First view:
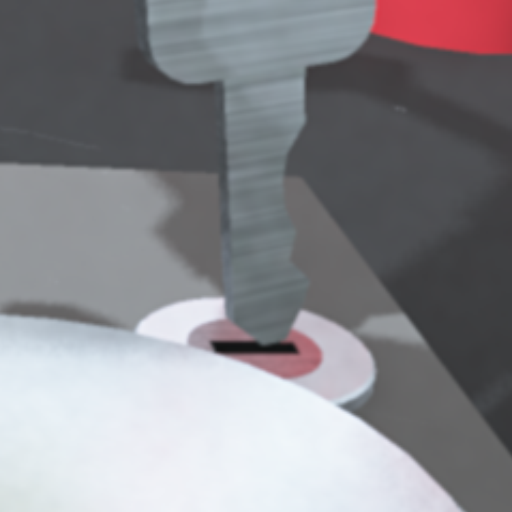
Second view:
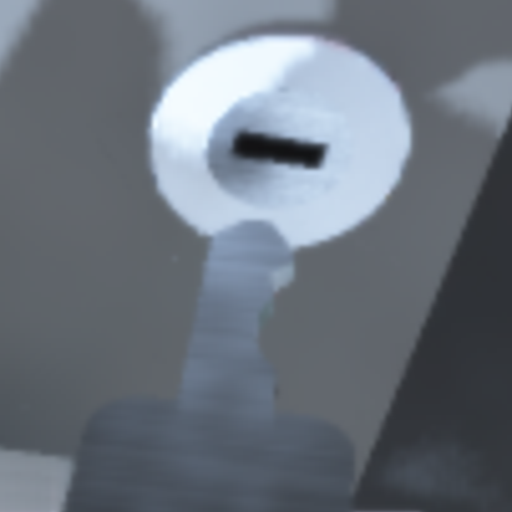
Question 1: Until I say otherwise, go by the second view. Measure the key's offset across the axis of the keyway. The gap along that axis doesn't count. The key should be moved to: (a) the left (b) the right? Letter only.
b
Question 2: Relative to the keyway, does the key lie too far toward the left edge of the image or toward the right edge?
It lies too far toward the left edge.
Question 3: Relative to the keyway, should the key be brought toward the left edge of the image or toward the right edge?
It should be brought toward the right edge.
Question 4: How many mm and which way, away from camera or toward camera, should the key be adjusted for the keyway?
6.2 mm toward the camera.
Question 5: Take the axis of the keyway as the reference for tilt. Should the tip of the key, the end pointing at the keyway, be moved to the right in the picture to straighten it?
No
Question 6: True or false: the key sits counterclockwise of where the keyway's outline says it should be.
True.
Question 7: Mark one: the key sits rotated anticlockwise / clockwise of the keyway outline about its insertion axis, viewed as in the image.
anticlockwise
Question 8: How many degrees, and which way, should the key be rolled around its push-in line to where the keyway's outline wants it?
11° clockwise.
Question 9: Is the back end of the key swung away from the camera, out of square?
No
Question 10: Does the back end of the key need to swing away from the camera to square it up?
Yes
